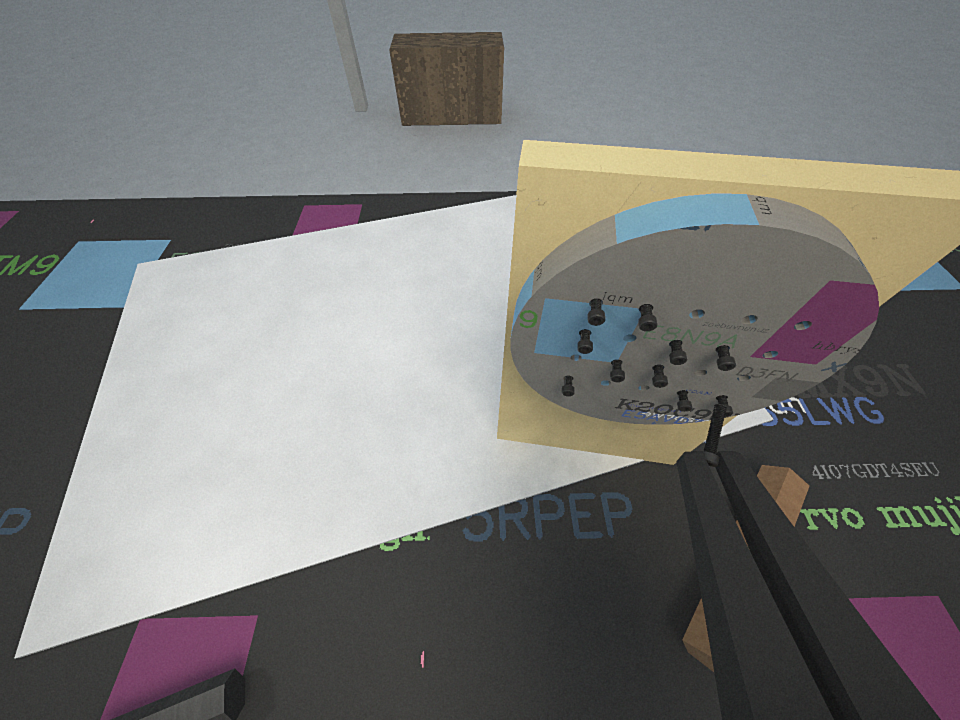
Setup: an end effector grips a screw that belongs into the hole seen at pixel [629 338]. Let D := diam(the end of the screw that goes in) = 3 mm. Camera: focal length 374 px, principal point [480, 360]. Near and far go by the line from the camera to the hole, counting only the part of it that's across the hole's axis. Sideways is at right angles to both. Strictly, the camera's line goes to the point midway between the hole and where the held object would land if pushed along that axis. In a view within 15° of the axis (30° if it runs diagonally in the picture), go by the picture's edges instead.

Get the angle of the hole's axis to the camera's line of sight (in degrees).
52
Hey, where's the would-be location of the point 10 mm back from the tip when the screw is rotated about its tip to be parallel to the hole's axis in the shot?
[728, 440]
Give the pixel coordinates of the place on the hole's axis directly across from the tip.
[634, 397]
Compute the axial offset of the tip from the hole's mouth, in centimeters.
2.10
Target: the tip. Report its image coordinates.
[720, 406]
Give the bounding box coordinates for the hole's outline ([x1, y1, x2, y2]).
[623, 334, 636, 341]
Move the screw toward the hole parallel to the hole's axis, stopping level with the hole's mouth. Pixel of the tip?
[706, 344]
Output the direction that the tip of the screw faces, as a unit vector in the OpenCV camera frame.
[0.40, -0.87, 0.30]
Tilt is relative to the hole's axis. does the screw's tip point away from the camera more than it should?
no
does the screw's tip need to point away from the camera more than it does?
yes
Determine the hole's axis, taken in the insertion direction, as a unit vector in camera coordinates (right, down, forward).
[0.15, -0.82, 0.55]
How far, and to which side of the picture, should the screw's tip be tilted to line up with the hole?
20° to the left
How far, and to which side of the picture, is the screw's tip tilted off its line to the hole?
20° to the right
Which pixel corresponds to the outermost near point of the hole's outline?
[628, 334]
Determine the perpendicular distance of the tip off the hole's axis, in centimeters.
2.24
